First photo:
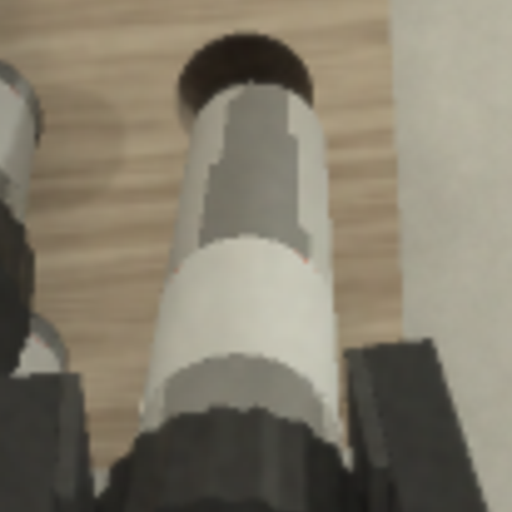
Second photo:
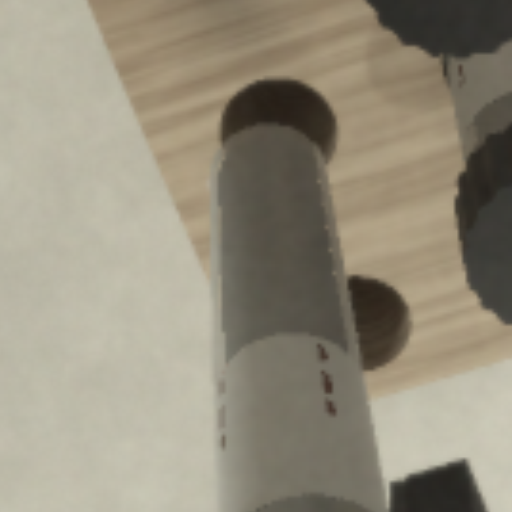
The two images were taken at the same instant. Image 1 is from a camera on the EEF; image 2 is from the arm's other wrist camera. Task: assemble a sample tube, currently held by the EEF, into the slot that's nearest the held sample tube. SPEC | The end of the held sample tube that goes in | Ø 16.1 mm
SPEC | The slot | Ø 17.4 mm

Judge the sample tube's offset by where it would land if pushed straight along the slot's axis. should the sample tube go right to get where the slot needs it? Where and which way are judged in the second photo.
yes

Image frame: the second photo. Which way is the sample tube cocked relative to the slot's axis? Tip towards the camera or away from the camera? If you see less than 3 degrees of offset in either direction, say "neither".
neither

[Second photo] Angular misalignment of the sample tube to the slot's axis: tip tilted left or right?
Left

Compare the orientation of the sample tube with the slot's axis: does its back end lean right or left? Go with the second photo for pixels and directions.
Right
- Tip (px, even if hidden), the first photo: [257, 146]
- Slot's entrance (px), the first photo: [244, 98]
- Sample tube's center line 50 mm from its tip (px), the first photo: [247, 304]
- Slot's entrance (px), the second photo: [278, 133]
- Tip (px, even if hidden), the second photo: [268, 174]
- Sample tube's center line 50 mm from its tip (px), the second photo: [288, 379]
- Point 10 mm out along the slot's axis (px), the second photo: [275, 161]
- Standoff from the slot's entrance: 16 mm
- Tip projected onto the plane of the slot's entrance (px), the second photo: [273, 130]
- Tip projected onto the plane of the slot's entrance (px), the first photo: [249, 103]
